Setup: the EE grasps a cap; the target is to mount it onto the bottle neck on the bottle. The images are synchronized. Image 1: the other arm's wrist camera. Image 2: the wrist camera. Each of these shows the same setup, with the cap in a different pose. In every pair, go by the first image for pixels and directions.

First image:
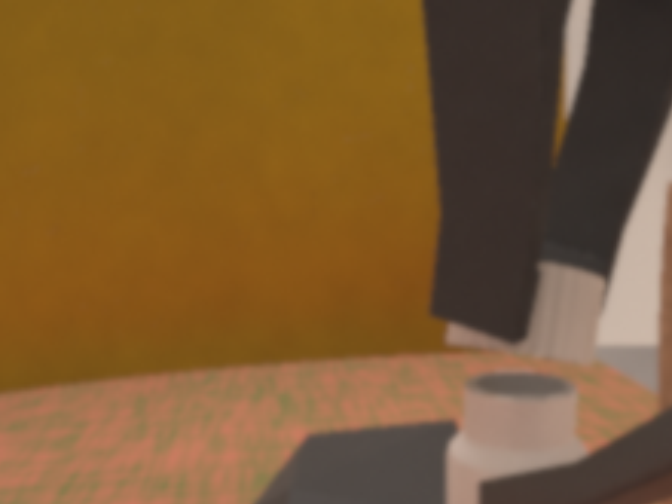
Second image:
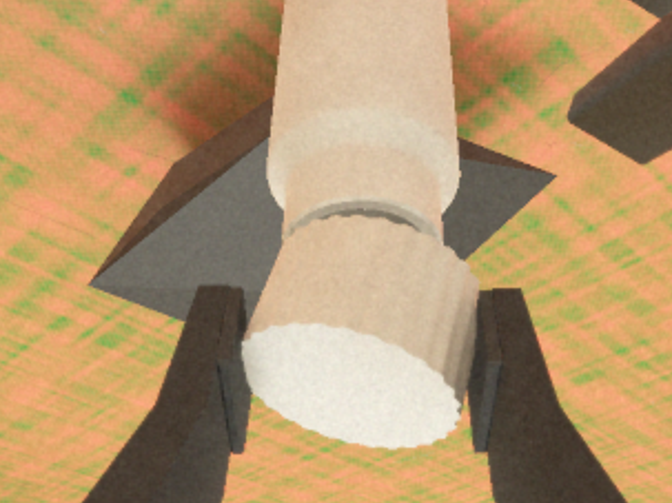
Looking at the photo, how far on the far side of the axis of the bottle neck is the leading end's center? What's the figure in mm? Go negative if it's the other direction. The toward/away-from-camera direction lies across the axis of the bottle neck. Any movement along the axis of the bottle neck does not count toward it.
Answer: -2.9

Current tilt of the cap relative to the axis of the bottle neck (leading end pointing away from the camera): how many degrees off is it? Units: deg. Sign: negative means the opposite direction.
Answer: -12.7

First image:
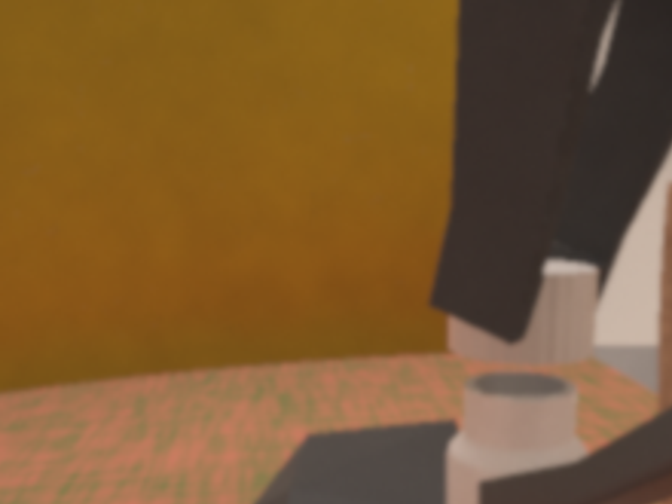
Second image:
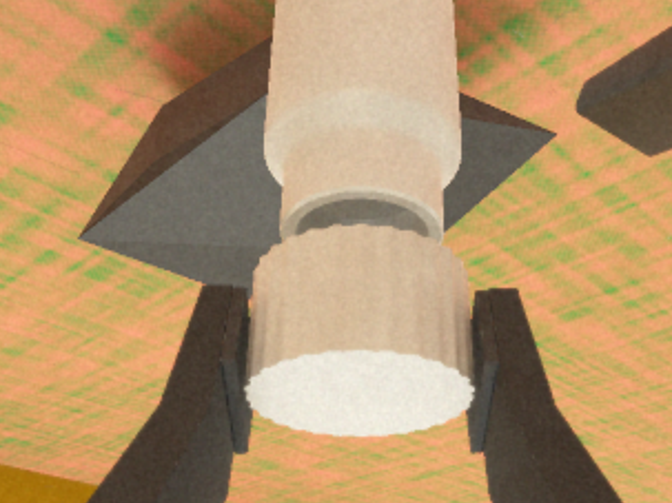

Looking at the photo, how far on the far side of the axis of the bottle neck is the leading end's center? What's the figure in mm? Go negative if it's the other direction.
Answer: 0.0

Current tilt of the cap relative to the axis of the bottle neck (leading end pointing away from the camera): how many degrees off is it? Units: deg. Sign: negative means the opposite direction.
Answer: 0.0
